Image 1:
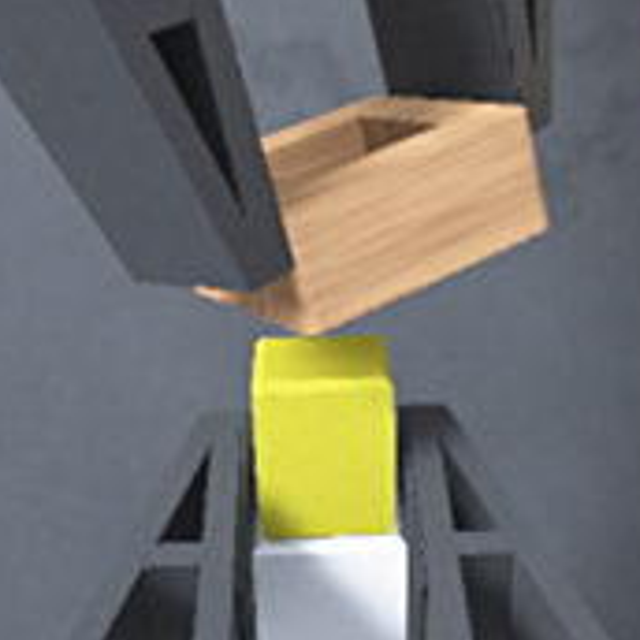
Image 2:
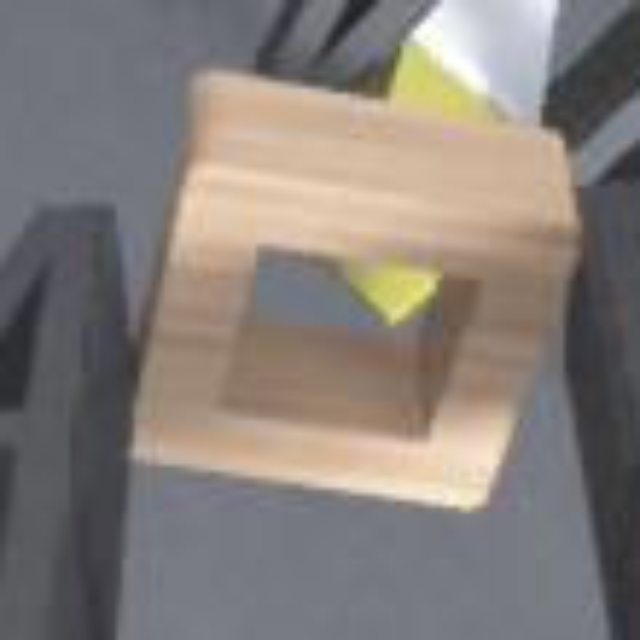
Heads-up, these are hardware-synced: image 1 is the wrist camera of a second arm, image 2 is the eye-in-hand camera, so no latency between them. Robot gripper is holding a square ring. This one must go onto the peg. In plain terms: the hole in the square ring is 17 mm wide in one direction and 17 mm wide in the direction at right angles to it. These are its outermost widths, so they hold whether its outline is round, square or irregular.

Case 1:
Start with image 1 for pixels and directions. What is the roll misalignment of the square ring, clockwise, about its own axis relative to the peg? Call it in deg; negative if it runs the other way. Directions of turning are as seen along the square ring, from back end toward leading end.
-29.3
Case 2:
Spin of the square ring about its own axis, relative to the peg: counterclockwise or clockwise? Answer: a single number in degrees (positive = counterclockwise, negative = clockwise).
29.3
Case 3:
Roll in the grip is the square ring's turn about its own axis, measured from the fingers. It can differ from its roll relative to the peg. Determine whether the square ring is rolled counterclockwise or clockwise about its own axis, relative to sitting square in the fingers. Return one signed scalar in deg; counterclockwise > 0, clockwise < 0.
-15.0
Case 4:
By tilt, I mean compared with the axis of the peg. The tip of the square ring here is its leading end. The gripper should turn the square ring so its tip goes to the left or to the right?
So the tip goes to the left.
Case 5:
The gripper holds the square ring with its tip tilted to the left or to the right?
The tip is tilted to the right.
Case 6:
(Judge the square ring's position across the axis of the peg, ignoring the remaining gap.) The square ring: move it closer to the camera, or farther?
Farther
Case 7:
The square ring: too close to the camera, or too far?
Too close
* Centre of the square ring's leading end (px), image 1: [361, 259]
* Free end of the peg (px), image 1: [321, 357]
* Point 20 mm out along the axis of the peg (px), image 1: [314, 181]
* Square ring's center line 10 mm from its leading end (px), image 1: [338, 170]
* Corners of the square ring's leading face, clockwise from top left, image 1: [185, 288], [399, 197], [554, 228], [311, 340]
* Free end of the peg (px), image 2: [386, 226]
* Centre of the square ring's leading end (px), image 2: [342, 247]
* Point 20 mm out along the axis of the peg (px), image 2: [355, 348]
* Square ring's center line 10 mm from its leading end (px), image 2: [345, 326]
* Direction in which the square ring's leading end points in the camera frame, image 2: [-0.03, -0.61, 0.79]
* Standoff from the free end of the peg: 11.8 mm
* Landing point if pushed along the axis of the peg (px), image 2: [361, 180]
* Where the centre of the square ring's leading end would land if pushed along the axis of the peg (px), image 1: [363, 361]
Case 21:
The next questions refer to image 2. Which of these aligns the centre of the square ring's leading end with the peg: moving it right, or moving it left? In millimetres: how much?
3.2 mm right
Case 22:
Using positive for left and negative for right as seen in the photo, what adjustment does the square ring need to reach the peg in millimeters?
-3.2 mm
